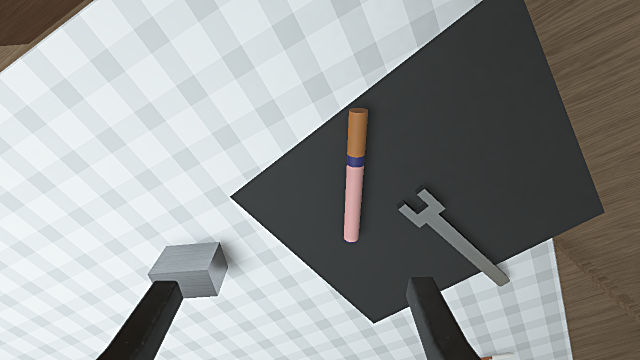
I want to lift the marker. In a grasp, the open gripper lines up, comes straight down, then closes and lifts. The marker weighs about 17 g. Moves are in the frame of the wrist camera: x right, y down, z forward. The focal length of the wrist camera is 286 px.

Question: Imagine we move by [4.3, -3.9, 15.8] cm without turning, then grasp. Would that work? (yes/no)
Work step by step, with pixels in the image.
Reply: Open fingertips: [307, 184] and [402, 183]
Their height above the table: 1.4 cm
Way in: clear.
The fingers overlap it by 0.2 cm from their tips.
They meet a corner or a slope.
That's too steep for friction to hold.
Answer: no

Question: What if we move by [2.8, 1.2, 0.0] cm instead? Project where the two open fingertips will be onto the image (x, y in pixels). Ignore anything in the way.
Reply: [250, 320] and [477, 317]
